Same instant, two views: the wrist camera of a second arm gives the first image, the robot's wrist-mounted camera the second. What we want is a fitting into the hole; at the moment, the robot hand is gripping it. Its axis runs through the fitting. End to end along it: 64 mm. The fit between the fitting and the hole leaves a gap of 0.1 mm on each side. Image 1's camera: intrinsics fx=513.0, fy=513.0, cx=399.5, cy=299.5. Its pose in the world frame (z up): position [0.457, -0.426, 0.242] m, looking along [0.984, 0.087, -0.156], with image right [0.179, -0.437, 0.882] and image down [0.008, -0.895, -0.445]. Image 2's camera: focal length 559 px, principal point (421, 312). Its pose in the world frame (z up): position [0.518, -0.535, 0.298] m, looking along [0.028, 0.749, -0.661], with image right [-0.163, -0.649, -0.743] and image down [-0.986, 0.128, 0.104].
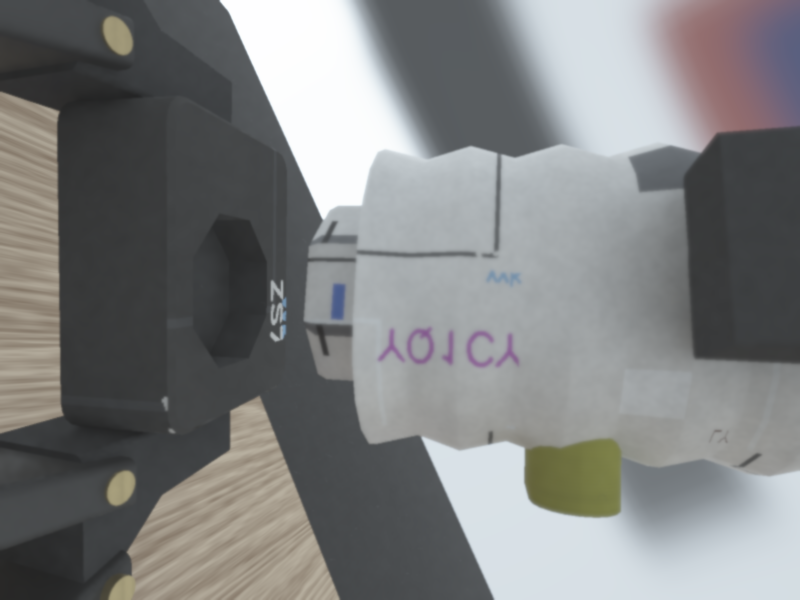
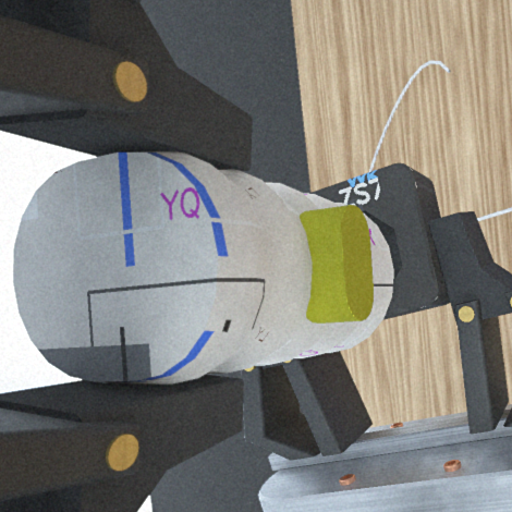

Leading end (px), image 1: (333, 294)
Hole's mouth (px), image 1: (235, 290)
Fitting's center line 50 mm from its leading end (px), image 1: (680, 305)
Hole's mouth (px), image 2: (358, 258)
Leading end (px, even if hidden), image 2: (327, 279)
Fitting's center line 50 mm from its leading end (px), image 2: (178, 272)
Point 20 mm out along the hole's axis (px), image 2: (322, 254)
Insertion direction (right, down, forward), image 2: [0.35, -0.03, 0.94]
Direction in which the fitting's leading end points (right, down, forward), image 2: [0.35, -0.03, 0.94]
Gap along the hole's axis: 20.3 mm
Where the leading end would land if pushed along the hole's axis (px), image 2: (362, 281)
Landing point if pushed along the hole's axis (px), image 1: (214, 291)

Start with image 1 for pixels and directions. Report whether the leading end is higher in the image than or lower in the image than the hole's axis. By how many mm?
Lower, 0.2 mm

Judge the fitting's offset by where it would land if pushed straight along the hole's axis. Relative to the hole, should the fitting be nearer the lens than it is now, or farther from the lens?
Farther

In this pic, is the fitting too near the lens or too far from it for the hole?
Too near

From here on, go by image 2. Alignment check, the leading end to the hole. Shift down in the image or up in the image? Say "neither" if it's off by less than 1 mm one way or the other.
Up
